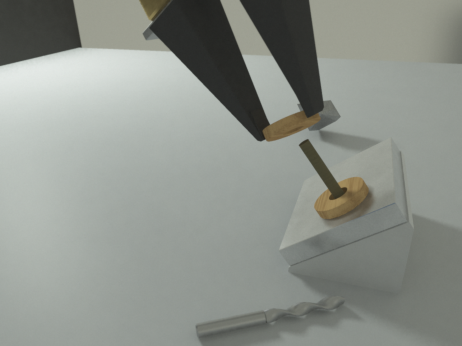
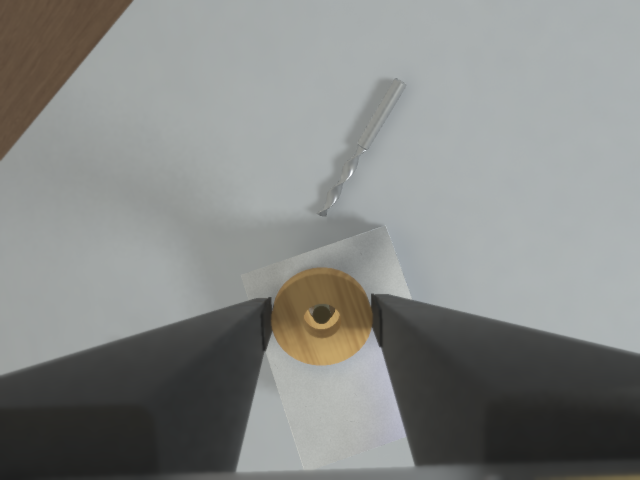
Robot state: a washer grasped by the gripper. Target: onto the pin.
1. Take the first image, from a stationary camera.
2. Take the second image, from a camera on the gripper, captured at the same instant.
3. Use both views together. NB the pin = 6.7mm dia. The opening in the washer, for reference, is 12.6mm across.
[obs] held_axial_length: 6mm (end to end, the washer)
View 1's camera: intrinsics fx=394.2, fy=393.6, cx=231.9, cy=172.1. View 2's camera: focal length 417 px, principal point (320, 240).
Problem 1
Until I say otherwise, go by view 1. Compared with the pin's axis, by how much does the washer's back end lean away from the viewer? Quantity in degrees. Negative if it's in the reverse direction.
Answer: 18

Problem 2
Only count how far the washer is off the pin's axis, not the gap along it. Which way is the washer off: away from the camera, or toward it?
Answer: toward

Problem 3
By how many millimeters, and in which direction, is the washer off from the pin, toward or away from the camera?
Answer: 1 mm toward the camera

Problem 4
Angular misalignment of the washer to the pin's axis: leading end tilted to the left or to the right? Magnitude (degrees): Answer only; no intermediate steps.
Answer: 12° left
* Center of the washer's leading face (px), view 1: (293, 130)
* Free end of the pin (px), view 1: (303, 142)
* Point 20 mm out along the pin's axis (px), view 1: (284, 114)
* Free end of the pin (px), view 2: (321, 314)
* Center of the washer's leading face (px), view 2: (321, 312)
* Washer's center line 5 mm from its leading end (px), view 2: (321, 319)
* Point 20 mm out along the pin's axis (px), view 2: (321, 320)
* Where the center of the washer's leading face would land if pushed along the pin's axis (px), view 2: (321, 310)
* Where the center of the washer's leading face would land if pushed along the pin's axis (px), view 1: (302, 143)

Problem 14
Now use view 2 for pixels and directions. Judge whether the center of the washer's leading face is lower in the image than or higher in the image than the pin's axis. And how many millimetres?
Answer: 2 mm higher

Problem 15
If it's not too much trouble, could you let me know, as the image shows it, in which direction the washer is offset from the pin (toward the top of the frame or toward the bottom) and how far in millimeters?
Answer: Toward the top of the frame, 2 mm
